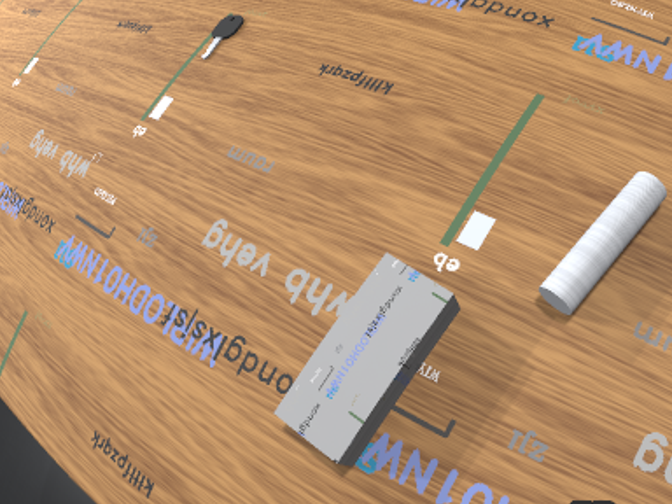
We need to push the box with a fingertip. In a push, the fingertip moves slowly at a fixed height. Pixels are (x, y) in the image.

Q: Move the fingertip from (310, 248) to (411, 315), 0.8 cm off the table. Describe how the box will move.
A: It slides, and turns clockwise by about 40° (seen from above).
